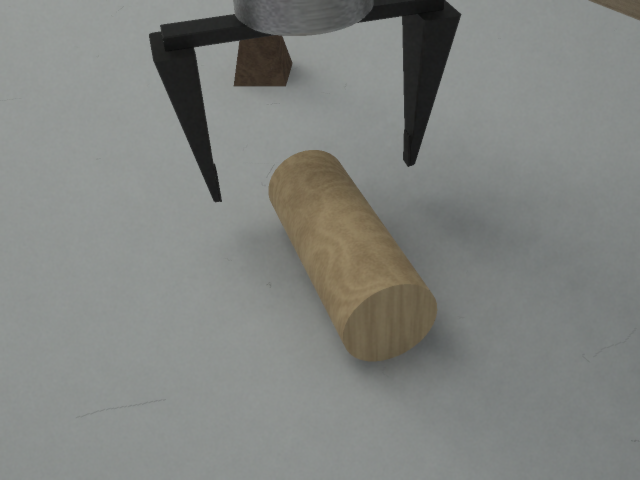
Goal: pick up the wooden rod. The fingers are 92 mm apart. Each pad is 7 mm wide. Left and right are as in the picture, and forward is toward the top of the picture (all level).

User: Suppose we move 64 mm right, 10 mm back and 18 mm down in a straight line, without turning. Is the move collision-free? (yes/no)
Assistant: no
